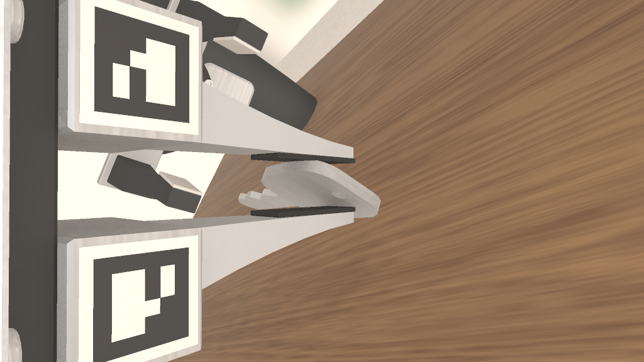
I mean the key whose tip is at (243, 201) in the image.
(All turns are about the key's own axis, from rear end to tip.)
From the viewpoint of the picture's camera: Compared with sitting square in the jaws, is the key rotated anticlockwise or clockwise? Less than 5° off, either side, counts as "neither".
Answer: Clockwise
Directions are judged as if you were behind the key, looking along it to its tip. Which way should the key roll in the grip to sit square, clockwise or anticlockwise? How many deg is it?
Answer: 27° anticlockwise
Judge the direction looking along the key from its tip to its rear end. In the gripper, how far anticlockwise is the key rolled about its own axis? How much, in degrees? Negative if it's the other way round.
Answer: +27
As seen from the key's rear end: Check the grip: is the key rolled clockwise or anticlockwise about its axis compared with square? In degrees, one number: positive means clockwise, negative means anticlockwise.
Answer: +27
